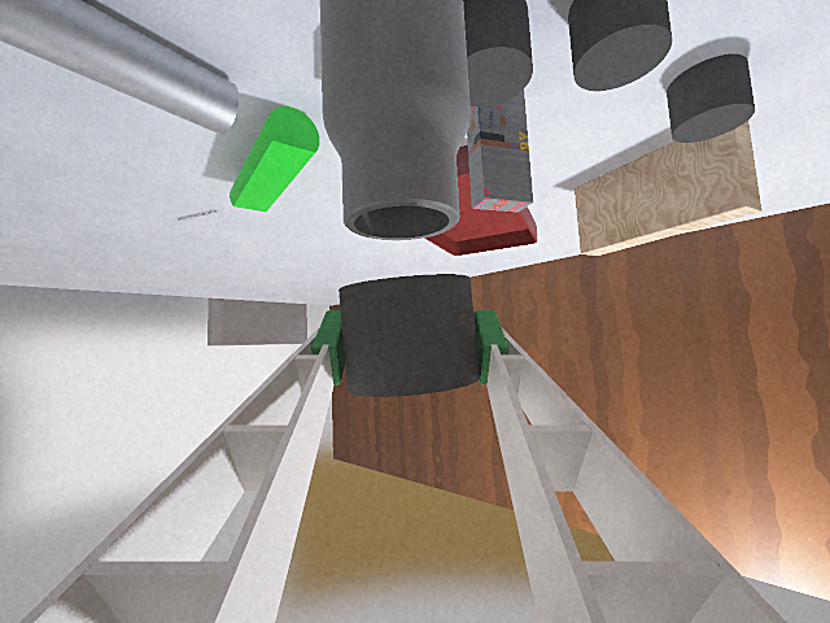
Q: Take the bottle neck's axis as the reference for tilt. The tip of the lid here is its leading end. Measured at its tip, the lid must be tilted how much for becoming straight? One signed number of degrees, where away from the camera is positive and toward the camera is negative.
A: +4°

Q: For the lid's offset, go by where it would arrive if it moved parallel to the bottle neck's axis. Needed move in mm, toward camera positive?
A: 2 mm

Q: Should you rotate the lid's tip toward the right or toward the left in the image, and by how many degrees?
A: Toward the right, 3°
